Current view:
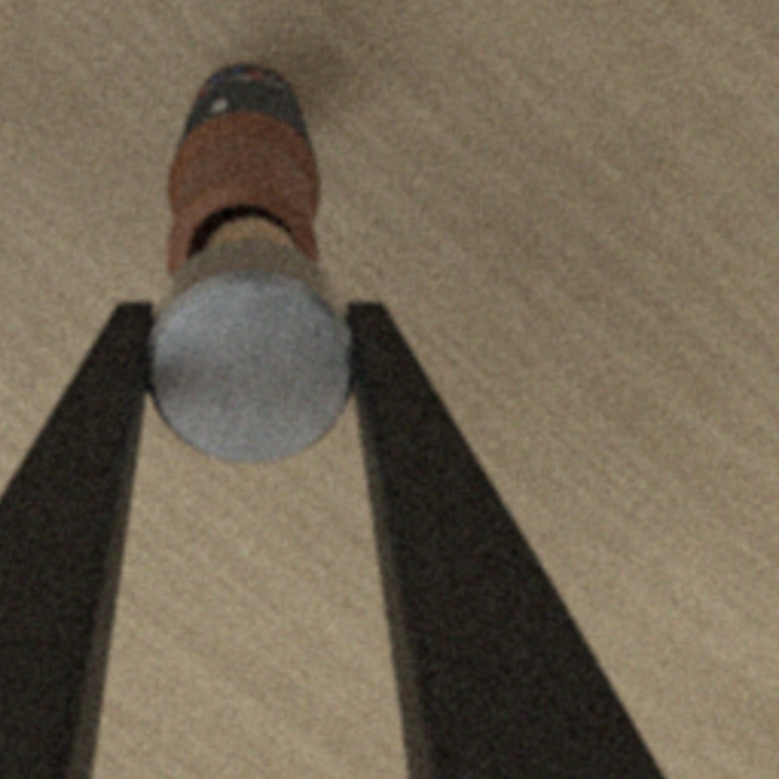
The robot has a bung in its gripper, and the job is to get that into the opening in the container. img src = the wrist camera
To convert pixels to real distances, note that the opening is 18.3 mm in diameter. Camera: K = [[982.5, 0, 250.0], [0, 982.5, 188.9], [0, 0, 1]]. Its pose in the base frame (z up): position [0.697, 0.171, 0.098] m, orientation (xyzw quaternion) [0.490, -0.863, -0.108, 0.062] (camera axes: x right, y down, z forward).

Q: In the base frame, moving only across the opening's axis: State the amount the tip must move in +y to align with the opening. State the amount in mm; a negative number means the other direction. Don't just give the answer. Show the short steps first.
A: Move right ≈ -1.3 mm, along [-0.52, -0.85, 0.00]
Move away from the camera ≈ 2.0 mm, along [-0.85, 0.52, 0.00]
y: -1.3 × -0.85 + 2.0 × 0.52 = 2.1 mm
Final answer: +2.1

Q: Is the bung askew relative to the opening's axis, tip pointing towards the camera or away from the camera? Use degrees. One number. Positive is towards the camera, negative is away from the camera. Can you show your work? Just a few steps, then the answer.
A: Tip at (250, 265)
30 mm back along its center line: (250, 344)
If it were straight, that would be at (250, 344)
The difference has a component of 0.0 px away from the camera
At about 7.54 px/mm, that's 0.0 / 7.54 = 0.0 mm
Its back end leans asin(0.0 / 30) = 0° that way
Final answer: 0

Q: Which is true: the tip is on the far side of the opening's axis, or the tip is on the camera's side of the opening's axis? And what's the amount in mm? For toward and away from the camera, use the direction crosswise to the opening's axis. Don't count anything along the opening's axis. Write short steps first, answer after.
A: Tip at (250, 265), opening at (242, 257)
Gap along the axis ≈ 10.4 mm
Pushed straight in, it lands at (250, 245)
Its miss has a component of 11.8 px towards the camera
Scale that way ≈ 5.83 px/mm
Offset = 11.8 / 5.83 = 2.0 mm
Final answer: Camera's side, 2.0 mm

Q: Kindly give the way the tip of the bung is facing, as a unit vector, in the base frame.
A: [0.00, 0.00, -1.00]

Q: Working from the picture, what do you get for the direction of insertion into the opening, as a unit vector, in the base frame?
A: [0.00, 0.00, -1.00]

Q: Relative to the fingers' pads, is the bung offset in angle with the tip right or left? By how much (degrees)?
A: 0°

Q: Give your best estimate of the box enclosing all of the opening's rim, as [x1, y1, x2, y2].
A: [186, 203, 298, 309]

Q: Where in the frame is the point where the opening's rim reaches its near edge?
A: (243, 203)

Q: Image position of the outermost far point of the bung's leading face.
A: (250, 311)

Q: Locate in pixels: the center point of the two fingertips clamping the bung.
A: (250, 318)

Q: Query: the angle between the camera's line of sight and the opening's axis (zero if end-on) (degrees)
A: 18°

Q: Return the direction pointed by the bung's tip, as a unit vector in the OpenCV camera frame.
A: [0.00, -0.25, 0.97]

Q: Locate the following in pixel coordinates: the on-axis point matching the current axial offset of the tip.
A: (241, 278)
